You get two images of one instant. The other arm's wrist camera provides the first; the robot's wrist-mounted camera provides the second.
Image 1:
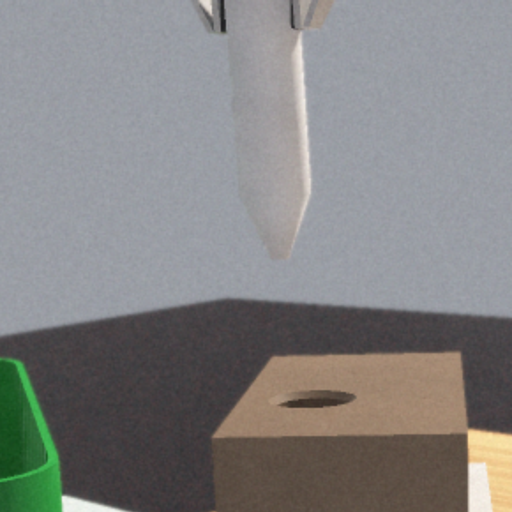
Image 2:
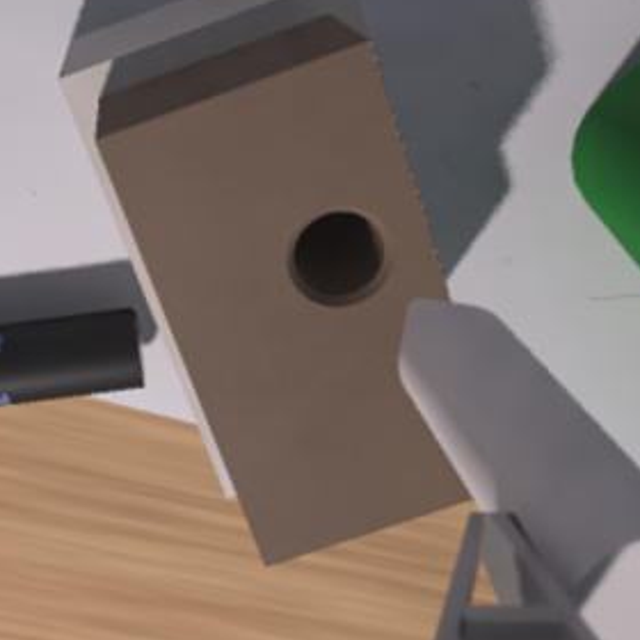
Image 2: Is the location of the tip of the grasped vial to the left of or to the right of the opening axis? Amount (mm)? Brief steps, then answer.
Tip at (419, 310), opening at (340, 257)
Gap along the axis ≈ 31.4 mm
Pushed straight in, it lands at (363, 229)
Its miss has a component of 21.3 px to the right
Scale that way ≈ 5.58 px/mm
Offset = 21.3 / 5.58 = 3.8 mm
Answer: 3.8 mm right
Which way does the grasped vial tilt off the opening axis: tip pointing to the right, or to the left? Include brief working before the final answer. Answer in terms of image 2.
Tip at (419, 310)
50 mm back along its center line: (609, 557)
If it were straight, that would be at (594, 562)
The difference has a component of 14.5 px to the right
At about 10.85 px/mm, that's 14.5 / 10.85 = 1.3 mm
Its back end leans asin(1.3 / 50) = 1° that way, so its tip points to the left
Answer: Left
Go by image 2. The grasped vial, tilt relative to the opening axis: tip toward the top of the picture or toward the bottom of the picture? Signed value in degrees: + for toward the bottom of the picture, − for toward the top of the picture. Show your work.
Tip at (419, 310)
50 mm back along its center line: (609, 557)
If it were straight, that would be at (594, 562)
The difference has a component of 4.4 px toward the top of the picture
At about 9.4 px/mm, that's 4.4 / 9.4 = 0.5 mm
Its back end leans asin(0.5 / 50) = 1° that way, so its tip points toward the bottom of the picture
Answer: 1
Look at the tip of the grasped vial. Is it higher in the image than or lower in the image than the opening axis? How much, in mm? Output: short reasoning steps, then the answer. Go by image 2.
Tip at (419, 310), opening at (340, 257)
Gap along the axis ≈ 31.4 mm
Pushed straight in, it lands at (363, 229)
Its miss has a component of 27.5 px toward the top of the picture
Scale that way ≈ 5.24 px/mm
Offset = 27.5 / 5.24 = 5.2 mm
Answer: 5.2 mm higher
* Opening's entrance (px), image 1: (312, 398)
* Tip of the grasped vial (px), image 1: (280, 258)
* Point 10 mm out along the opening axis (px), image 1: (310, 354)
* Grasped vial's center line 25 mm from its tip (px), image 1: (271, 139)
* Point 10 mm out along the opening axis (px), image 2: (354, 281)
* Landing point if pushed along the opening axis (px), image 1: (286, 402)
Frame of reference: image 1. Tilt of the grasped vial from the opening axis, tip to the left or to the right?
Right
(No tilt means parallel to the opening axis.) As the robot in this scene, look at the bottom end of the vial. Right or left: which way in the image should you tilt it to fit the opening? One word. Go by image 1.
left
